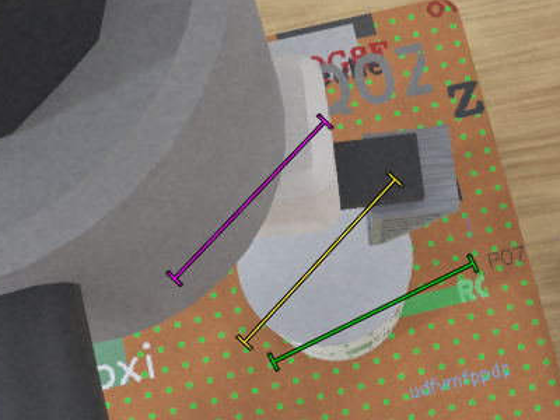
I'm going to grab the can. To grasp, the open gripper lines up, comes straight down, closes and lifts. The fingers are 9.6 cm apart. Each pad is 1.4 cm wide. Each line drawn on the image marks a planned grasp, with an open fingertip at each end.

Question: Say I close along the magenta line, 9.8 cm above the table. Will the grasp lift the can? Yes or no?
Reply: No
